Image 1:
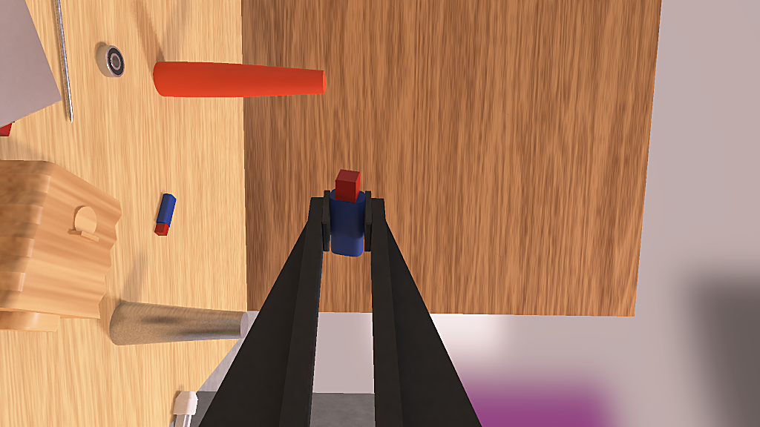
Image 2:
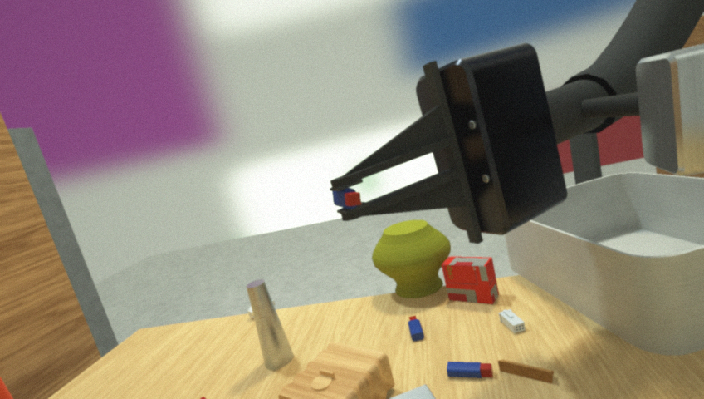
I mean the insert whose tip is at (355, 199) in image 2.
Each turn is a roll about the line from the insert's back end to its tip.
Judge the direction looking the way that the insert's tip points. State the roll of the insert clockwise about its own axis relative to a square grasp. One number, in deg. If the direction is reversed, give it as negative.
-12
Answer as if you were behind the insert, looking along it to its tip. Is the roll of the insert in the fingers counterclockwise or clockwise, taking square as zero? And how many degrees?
counterclockwise, 12 degrees
